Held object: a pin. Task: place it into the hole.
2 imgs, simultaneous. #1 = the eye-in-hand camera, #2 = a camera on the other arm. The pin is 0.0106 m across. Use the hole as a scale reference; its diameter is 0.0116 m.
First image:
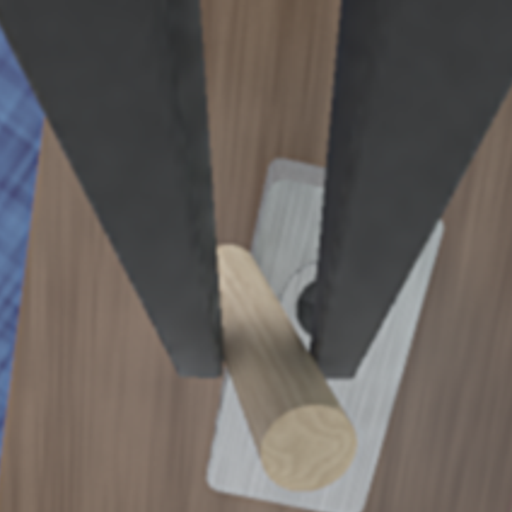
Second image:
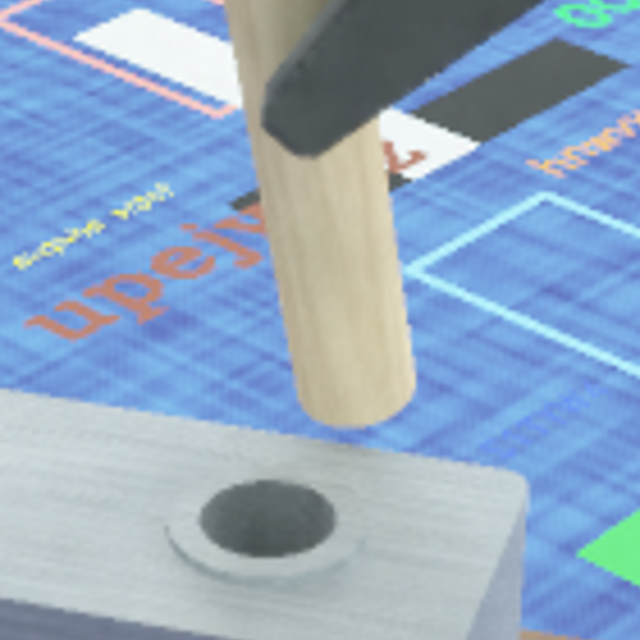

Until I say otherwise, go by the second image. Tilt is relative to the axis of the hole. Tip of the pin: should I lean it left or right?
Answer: Left.
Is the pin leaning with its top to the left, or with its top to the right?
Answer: Top to the left
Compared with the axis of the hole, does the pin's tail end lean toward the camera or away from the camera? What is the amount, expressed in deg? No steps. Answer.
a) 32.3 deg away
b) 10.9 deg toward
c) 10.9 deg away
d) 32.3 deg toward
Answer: b
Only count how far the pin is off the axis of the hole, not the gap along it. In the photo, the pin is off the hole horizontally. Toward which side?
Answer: The right side
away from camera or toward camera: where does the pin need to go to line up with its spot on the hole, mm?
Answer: toward camera, 17.1 mm
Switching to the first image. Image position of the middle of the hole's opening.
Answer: (328, 309)
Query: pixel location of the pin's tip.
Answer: (226, 275)
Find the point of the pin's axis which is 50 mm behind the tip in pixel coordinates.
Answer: (291, 412)
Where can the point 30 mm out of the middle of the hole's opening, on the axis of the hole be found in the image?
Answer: (343, 360)
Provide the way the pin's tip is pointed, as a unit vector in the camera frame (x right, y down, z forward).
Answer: [-0.19, -0.43, 0.88]
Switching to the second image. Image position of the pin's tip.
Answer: (356, 386)
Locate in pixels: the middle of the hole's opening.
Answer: (268, 518)
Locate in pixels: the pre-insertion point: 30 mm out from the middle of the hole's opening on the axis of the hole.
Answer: (265, 197)
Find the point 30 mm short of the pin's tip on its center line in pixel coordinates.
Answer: (310, 111)
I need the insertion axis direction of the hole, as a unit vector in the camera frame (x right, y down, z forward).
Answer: [0.01, 0.78, 0.62]
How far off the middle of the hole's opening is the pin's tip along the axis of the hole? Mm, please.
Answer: 2.5 mm
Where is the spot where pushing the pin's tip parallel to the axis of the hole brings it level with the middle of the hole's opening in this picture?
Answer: (356, 410)
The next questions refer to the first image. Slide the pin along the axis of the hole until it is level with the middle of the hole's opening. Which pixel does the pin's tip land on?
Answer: (227, 272)
